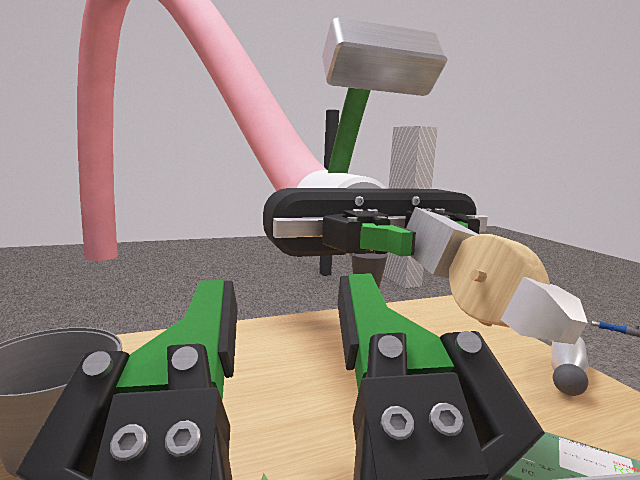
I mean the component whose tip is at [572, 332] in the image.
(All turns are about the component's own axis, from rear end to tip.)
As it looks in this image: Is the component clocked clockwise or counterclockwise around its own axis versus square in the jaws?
clockwise

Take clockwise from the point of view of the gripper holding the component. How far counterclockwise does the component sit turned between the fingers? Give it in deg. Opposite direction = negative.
16.0
